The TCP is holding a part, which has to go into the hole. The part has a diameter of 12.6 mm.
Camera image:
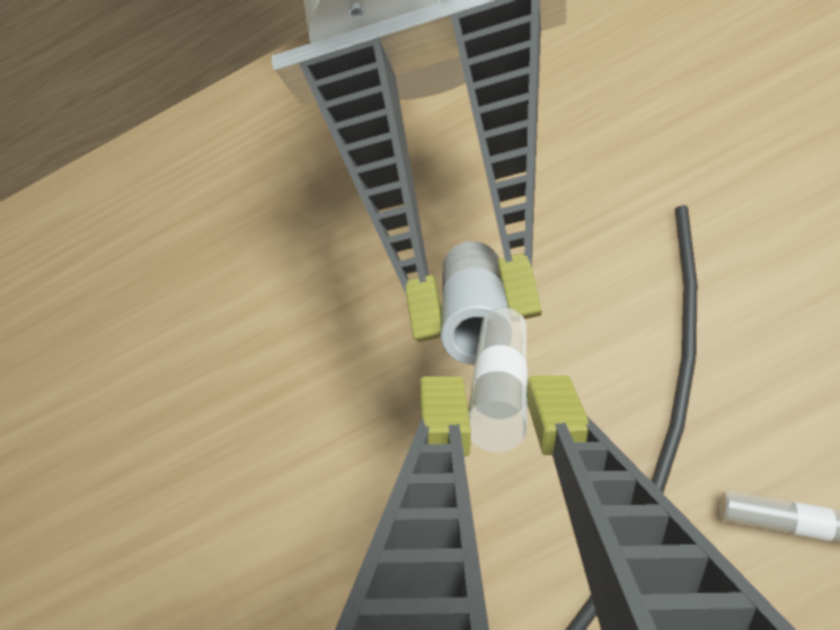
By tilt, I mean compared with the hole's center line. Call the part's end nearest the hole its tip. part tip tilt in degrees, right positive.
6

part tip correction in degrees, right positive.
-6

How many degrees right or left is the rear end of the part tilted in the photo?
6° left.

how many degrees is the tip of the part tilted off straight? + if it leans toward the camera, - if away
-9°

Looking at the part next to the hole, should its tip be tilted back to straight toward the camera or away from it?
Its tip should be tilted back toward the camera.

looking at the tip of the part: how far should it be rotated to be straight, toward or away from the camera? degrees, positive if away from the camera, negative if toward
-9°

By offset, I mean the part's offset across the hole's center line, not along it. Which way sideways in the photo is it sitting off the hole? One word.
right

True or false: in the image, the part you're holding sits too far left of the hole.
False

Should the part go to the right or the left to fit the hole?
It should go to the left.

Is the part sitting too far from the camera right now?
No

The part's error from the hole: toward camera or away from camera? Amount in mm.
Toward camera, 4.4 mm.

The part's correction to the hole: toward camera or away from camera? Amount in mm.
Away from camera, 4.4 mm.
